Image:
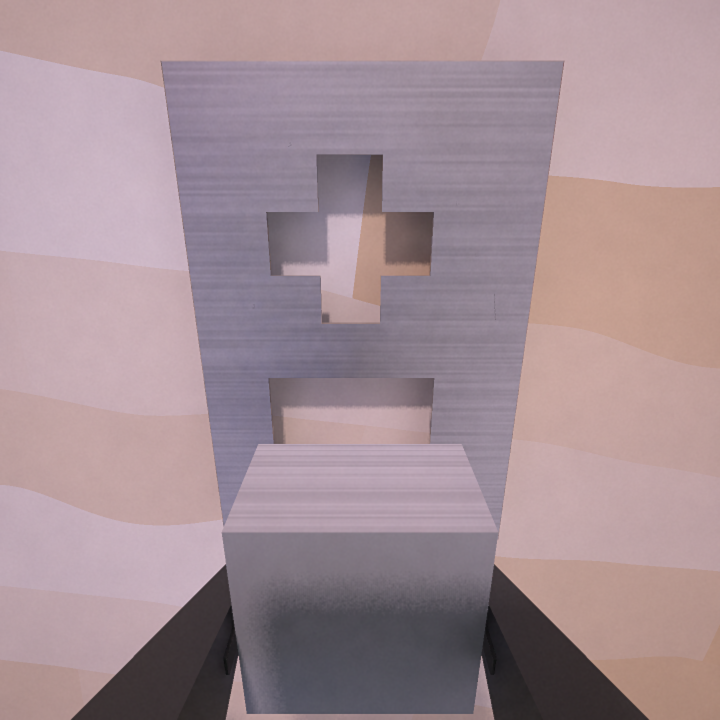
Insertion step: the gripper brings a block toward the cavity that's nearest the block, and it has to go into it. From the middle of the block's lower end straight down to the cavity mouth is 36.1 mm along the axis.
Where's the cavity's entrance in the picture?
(351, 449)

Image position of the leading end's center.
(360, 525)

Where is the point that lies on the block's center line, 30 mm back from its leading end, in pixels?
(360, 628)

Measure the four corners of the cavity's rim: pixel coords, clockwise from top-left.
(268, 377), (434, 377), (425, 513), (279, 513)

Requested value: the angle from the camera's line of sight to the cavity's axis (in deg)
31.9°

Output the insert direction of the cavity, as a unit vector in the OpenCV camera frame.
[0.00, -0.35, 0.94]

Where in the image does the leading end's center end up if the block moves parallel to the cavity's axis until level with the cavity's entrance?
(359, 452)

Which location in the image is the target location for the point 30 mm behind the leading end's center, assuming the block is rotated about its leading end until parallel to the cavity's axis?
(360, 628)

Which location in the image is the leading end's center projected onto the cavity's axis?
(349, 522)

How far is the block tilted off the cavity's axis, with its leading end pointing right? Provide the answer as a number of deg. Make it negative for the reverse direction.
0.0

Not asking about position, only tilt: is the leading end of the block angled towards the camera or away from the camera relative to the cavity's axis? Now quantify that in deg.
towards, 0.1°

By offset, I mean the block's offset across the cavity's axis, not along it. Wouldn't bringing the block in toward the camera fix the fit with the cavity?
Yes

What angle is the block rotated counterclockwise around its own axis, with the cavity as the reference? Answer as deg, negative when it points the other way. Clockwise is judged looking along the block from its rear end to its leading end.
0.0
